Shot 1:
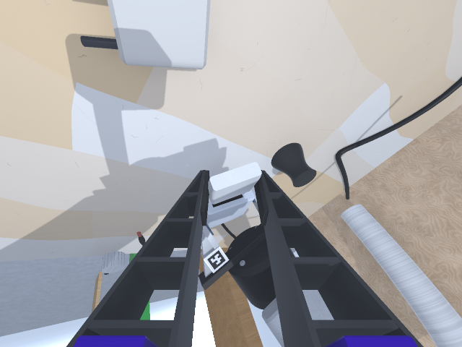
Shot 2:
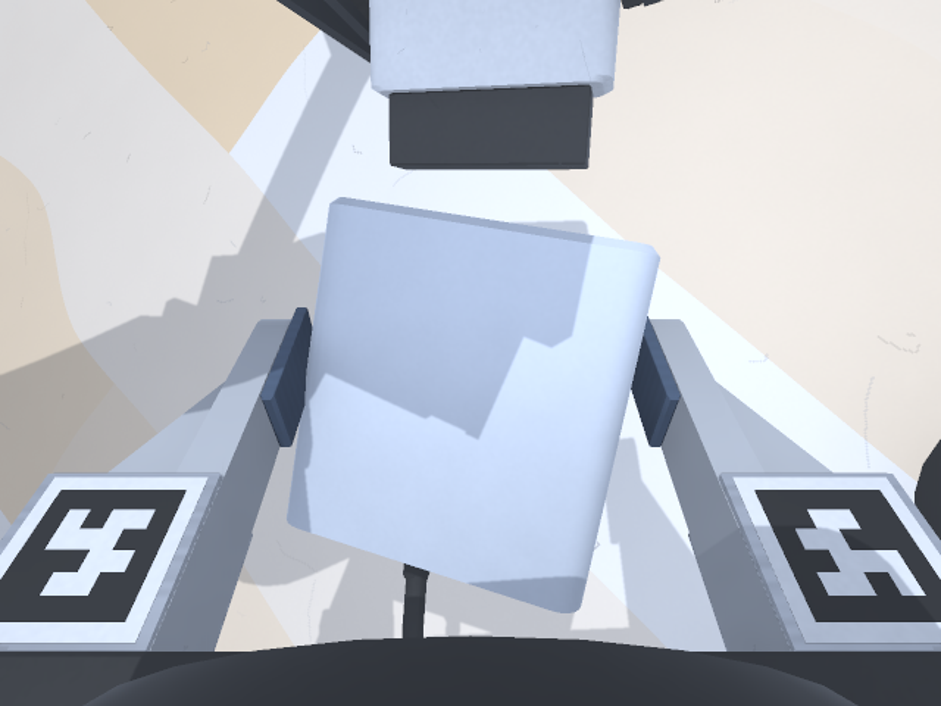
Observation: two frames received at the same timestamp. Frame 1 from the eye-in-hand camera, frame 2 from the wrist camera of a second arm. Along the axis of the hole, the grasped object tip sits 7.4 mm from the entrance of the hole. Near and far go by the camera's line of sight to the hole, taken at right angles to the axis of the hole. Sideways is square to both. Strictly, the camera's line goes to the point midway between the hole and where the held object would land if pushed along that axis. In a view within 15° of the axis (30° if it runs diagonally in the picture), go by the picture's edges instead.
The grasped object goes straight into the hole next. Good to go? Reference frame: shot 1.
Not yet. Tilt the grasped object's tail end 10° away from the camera, pivoting on its tip. Then guide it straight in.

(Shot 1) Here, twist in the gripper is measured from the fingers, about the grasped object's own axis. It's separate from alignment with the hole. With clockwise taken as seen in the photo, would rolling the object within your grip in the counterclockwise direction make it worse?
Yes
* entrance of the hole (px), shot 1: x=227, y=198
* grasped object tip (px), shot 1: x=228, y=195
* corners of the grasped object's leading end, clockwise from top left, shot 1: x=211, y=197, x=242, y=186, x=245, y=192, x=214, y=204
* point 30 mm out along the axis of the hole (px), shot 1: x=234, y=181
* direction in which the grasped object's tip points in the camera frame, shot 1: [-0.08, 0.36, 0.93]
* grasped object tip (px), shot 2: x=487, y=167
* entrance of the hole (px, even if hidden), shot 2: x=478, y=223
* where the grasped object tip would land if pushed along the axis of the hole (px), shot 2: x=478, y=223
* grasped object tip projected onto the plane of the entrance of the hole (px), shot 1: x=227, y=198
